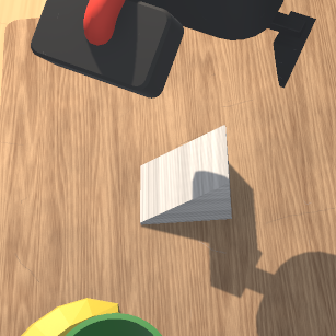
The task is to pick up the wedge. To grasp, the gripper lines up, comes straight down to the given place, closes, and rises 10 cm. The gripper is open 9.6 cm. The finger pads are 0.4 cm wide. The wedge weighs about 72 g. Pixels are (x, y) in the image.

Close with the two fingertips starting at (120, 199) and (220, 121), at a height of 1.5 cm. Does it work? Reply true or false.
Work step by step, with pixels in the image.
Way in: clear.
The fingers overlap it by 1.0 cm from their tips.
They meet a corner or a slope.
That's too steep for friction to hold.
Answer: false
